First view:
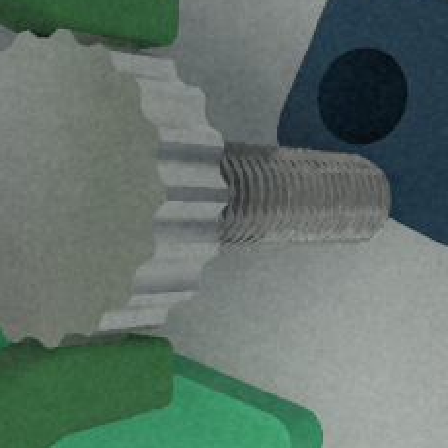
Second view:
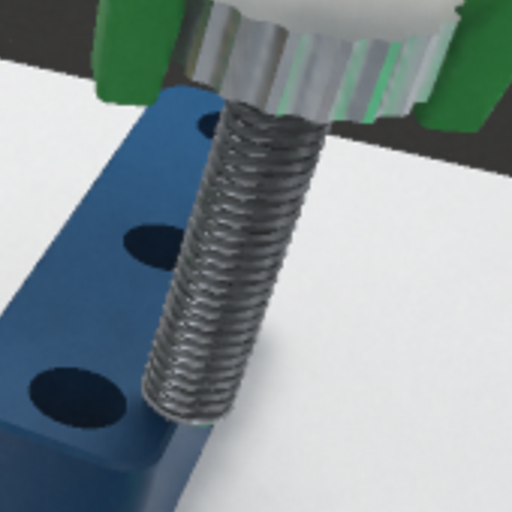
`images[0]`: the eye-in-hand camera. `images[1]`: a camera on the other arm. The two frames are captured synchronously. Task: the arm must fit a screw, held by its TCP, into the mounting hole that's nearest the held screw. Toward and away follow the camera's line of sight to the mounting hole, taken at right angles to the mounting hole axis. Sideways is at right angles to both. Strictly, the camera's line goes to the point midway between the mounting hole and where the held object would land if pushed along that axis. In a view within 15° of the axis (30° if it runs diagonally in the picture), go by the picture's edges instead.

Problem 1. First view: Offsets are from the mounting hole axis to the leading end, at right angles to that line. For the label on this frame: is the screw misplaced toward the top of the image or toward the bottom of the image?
Bottom
